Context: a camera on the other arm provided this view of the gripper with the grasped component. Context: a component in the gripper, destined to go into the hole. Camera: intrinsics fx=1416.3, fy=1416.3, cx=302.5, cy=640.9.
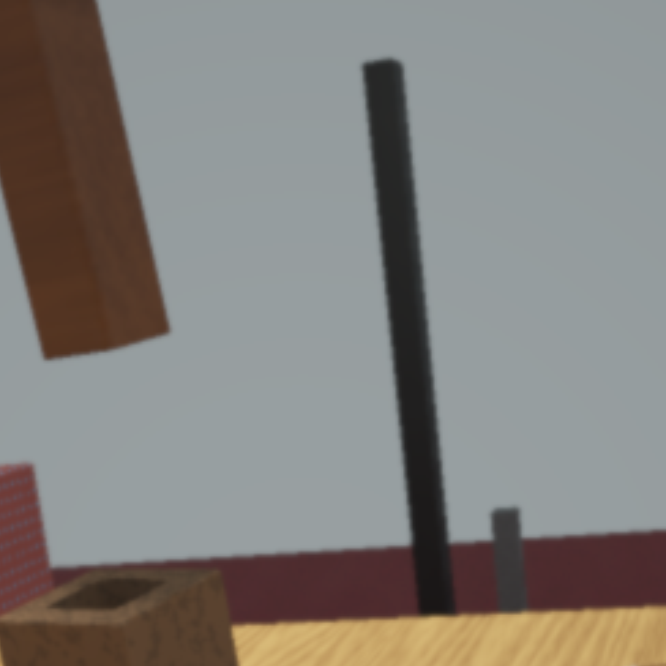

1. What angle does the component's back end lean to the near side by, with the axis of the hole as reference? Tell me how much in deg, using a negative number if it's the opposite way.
-1

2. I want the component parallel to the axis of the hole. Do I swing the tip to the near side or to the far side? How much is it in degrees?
Far side, 1 degree

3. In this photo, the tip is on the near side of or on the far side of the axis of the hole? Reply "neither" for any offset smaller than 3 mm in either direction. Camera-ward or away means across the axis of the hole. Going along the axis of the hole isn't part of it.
Near side

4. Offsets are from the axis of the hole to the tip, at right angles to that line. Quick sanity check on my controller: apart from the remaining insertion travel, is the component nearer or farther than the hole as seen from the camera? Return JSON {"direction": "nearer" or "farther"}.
{"direction": "nearer"}

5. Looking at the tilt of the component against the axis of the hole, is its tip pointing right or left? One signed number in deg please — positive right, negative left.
2

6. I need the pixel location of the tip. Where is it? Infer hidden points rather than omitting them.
(107, 346)

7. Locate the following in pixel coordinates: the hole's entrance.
(107, 594)

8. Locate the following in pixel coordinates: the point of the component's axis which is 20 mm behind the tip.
(77, 219)

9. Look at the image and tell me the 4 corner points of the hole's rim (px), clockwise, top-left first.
(41, 609), (100, 579), (172, 579), (115, 610)

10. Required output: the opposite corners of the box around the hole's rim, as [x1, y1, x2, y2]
[41, 579, 172, 610]

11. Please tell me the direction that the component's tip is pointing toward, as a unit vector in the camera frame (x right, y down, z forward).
[0.20, 0.94, 0.29]

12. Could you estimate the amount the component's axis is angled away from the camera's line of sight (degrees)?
86 degrees

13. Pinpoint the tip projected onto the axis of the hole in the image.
(53, 349)

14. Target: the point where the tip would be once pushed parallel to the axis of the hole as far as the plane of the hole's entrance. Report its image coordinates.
(160, 602)

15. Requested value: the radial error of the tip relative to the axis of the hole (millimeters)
15.2 mm
